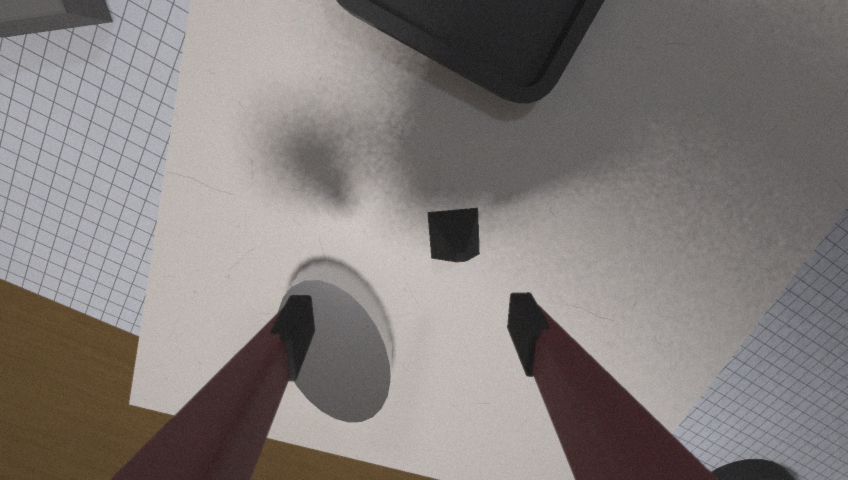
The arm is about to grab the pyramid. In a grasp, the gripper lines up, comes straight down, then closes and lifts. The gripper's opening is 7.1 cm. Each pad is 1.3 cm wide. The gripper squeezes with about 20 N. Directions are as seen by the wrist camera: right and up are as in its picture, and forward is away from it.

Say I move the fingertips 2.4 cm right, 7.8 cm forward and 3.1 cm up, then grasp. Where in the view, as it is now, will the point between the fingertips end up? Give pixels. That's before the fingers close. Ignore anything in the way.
(458, 232)

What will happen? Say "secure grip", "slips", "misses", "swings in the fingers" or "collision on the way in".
secure grip
